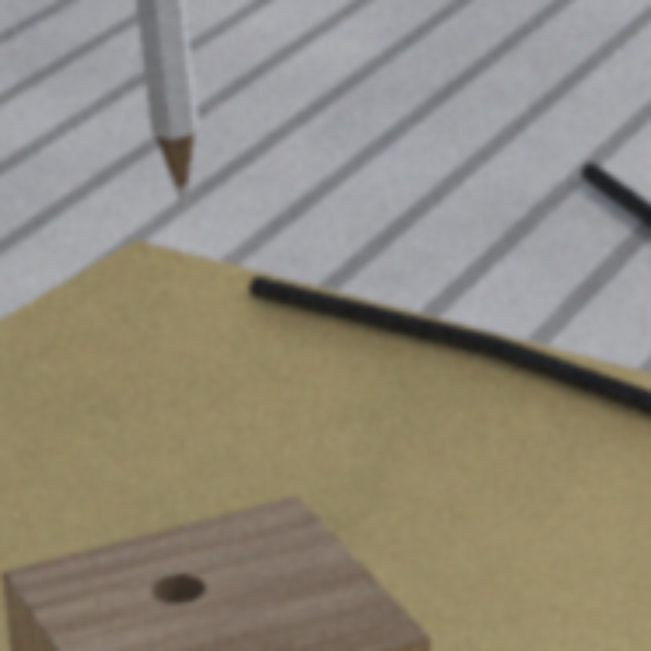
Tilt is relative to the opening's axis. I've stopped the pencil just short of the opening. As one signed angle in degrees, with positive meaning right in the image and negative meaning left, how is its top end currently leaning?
-3°
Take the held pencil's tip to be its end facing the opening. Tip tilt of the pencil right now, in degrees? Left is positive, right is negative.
-3°
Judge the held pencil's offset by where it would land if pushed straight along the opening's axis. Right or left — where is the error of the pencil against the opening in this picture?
Right
